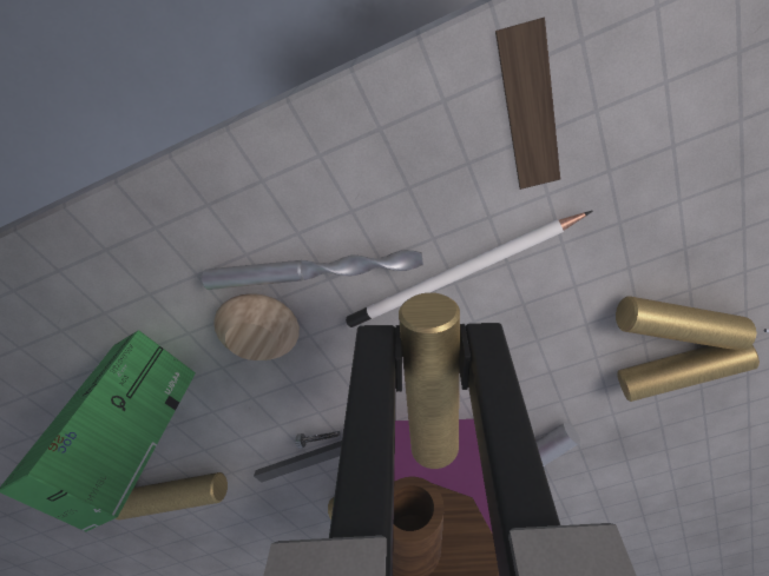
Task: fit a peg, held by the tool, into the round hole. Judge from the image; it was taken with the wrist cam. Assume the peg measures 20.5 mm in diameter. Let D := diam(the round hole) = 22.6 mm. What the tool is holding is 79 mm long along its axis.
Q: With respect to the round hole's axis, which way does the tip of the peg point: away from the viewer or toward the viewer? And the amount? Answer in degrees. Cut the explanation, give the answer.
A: Away, 2°

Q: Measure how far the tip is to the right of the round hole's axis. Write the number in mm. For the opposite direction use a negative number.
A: 11

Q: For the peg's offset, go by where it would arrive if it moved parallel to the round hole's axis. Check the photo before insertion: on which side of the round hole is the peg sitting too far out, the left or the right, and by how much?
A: The right, 11 mm

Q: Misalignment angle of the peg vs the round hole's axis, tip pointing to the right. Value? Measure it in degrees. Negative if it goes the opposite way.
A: 3

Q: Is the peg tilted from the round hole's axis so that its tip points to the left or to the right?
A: Right

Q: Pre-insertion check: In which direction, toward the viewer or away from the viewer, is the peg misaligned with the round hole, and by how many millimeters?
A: Away from the viewer, 1 mm

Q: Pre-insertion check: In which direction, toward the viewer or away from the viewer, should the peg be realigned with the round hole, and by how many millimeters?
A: Toward the viewer, 1 mm
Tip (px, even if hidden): (435, 448)
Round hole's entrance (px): (410, 507)
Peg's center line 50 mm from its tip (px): (431, 369)
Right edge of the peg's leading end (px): (455, 447)
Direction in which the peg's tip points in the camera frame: [0.02, 0.81, 0.58]
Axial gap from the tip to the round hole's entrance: 45 mm
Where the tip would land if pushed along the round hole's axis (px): (432, 505)
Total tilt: 3°
